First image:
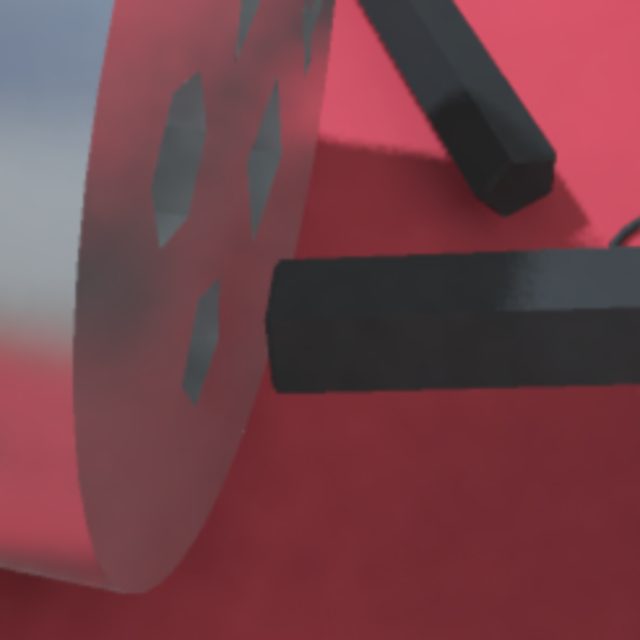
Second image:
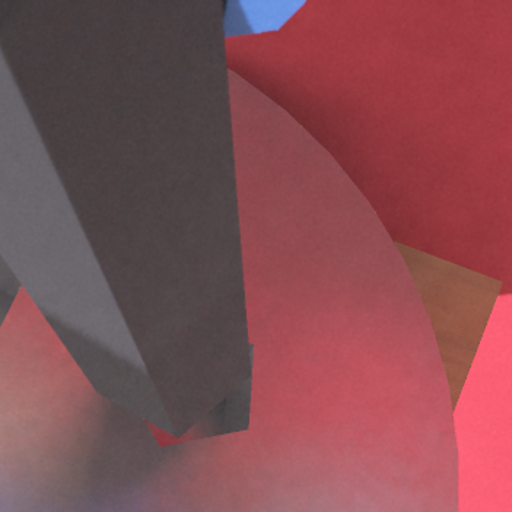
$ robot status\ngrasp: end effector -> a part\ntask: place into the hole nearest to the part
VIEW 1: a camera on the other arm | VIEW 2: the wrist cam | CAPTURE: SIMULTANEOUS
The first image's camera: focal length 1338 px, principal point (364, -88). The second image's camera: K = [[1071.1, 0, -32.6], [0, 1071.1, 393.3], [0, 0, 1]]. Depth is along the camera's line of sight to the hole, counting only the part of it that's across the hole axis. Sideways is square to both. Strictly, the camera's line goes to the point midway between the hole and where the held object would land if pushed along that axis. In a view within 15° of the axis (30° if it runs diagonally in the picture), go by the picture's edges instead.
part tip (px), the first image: (276, 328)
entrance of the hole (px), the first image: (203, 341)
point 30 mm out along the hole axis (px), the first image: (375, 372)
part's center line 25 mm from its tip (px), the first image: (422, 323)
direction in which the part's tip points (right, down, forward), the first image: [-0.99, 0.07, 0.11]
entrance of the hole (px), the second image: (189, 380)
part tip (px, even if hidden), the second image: (171, 362)
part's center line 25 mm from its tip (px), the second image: (153, 312)
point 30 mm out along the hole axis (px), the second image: (216, 314)
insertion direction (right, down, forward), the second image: [0.08, 0.28, 0.96]
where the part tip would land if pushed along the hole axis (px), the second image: (163, 385)
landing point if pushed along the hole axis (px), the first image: (207, 316)
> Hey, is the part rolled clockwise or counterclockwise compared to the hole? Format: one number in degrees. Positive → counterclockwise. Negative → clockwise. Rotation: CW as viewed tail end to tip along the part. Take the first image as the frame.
28
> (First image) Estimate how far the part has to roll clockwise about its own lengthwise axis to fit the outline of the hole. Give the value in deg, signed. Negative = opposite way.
28
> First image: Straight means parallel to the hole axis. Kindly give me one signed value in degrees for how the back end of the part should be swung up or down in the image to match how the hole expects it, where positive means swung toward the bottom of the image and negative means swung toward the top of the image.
+11°
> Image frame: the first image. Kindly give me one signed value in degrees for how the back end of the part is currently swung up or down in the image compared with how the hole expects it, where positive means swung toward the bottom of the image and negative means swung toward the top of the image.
-11°
